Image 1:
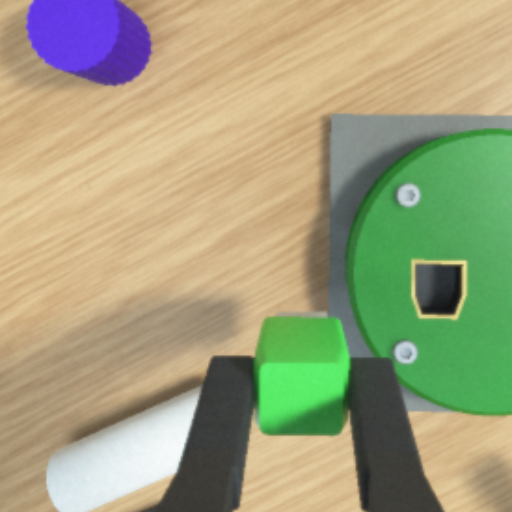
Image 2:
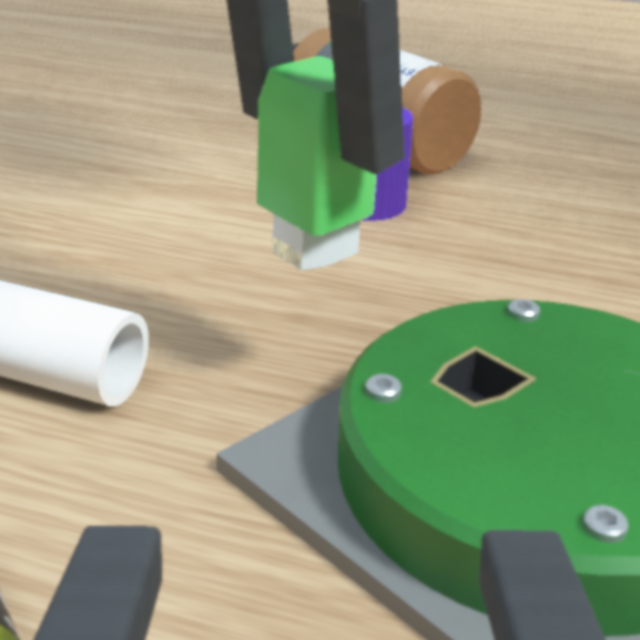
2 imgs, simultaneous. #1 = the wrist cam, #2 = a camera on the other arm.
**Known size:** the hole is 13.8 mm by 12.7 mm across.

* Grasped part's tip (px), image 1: [301, 338]
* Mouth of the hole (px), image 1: [438, 289]
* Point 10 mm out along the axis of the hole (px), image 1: [446, 298]
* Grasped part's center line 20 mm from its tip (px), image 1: [301, 367]
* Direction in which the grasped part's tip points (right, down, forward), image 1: [0.00, -0.04, 1.00]
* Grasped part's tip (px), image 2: [311, 251]
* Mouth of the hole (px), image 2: [479, 377]
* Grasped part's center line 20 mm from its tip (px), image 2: [317, 159]
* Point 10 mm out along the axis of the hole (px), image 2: [484, 332]
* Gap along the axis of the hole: 15.3 mm
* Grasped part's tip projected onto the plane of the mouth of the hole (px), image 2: [310, 318]
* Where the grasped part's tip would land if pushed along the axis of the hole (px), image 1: [303, 321]

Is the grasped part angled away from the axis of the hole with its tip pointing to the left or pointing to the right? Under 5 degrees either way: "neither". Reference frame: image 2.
neither

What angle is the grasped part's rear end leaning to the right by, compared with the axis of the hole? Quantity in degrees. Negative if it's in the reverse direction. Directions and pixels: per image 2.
+1.6

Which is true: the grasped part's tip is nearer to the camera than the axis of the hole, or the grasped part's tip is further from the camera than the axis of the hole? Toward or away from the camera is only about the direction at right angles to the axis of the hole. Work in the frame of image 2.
Further

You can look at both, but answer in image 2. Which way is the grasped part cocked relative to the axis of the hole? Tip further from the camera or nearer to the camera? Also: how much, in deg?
Further, 1.5 degrees

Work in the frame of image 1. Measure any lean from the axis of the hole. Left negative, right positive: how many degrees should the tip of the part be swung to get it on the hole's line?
2.2°
